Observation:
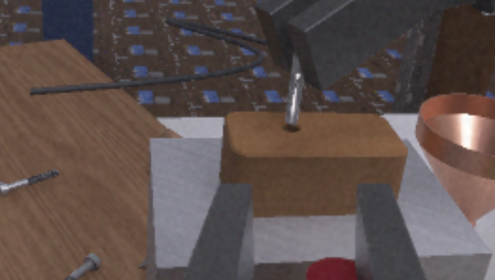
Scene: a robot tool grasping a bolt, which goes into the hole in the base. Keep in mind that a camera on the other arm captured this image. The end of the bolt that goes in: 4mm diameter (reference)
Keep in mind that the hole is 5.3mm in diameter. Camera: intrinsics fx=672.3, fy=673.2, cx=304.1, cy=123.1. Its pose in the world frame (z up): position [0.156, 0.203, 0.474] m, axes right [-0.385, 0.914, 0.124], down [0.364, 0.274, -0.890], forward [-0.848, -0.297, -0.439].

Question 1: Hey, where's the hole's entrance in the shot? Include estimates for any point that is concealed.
(290, 127)
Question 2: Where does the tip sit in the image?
(291, 122)
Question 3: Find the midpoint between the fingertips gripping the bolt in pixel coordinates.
(288, 49)
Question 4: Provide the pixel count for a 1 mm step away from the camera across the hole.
1.4
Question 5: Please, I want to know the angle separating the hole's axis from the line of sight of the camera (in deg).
64 degrees
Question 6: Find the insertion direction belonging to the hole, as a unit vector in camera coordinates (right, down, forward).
[-0.12, 0.89, 0.44]
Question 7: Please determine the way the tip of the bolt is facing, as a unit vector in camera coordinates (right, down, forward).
[-0.12, 0.89, 0.44]
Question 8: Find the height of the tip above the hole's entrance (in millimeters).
1.7 mm
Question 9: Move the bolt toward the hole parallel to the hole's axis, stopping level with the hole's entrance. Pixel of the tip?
(290, 127)
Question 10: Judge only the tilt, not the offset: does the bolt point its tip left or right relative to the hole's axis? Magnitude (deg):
0 degrees
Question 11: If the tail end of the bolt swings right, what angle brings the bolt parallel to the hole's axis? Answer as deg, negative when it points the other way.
0
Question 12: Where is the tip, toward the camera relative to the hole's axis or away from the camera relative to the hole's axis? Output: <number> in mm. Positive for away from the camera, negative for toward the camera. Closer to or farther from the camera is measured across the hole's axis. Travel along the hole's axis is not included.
0.0
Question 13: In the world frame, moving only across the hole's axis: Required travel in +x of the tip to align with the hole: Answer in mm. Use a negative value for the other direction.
0.0
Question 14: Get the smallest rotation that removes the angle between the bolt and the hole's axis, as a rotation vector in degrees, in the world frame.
[0, 0, 0]
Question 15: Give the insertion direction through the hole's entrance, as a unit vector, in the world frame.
[0.00, 0.00, -1.00]
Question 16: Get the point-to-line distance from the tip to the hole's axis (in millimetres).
0.0 mm
